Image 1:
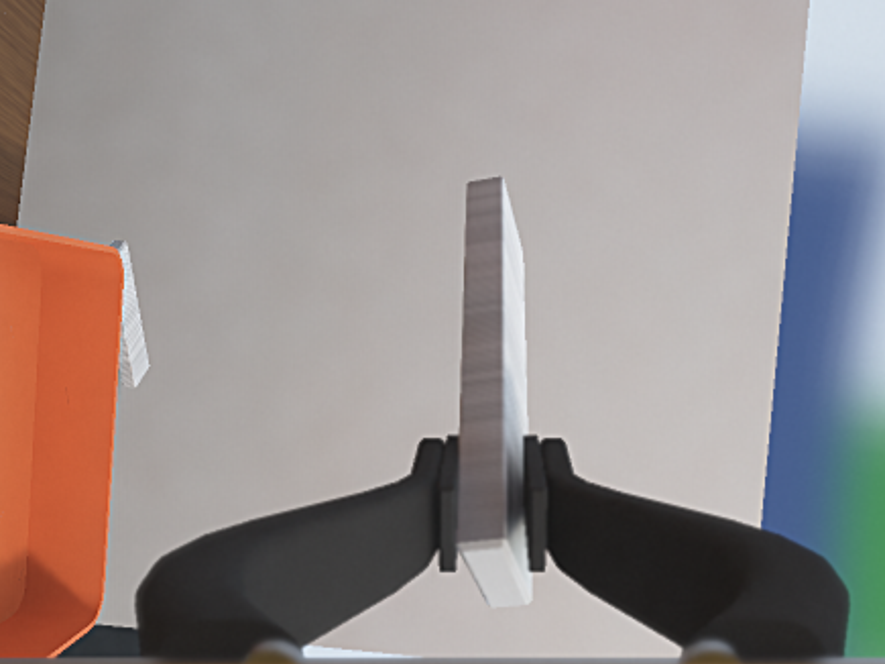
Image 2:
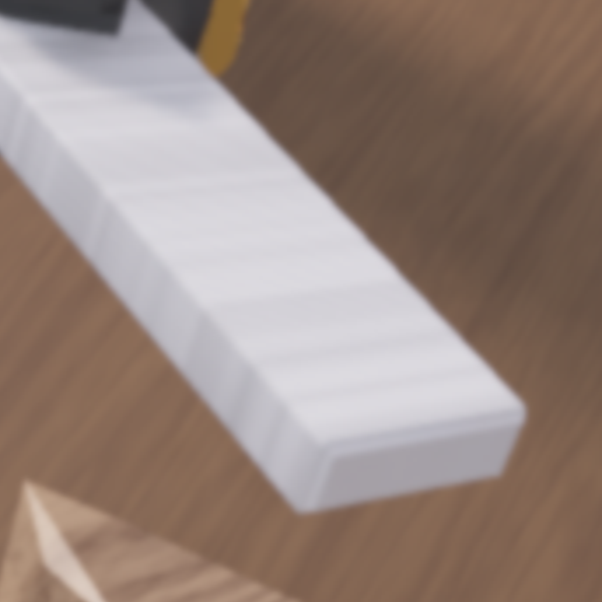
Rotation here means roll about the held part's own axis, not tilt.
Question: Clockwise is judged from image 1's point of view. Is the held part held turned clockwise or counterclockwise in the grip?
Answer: counterclockwise
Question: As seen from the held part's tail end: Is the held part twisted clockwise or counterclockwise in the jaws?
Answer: counterclockwise
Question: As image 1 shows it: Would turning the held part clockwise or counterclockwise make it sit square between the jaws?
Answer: clockwise
